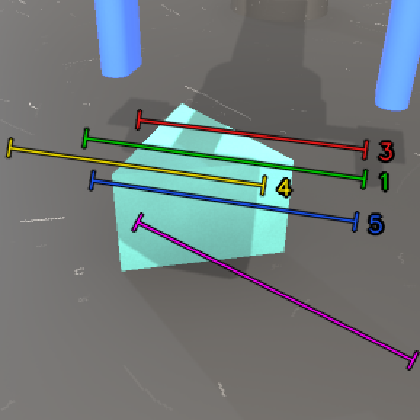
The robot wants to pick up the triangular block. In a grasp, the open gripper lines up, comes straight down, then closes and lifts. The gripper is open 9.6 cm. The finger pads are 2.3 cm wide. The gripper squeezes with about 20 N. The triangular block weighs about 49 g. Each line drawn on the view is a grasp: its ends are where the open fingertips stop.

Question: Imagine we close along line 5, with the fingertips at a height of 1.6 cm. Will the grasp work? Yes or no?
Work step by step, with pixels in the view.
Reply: Open fingertips: (92, 180) and (355, 221)
Way in: clear.
The fingers overlap it by 2.1 cm from their tips.
Width at the pads: 4.9 cm
Once gripped, the pads press on it head-on.
Weight: about 49 g
Center of mass: (196, 189), 0.7 cm horizontally from the middle of where it's gripped
The pads can hold that.
Answer: Yes
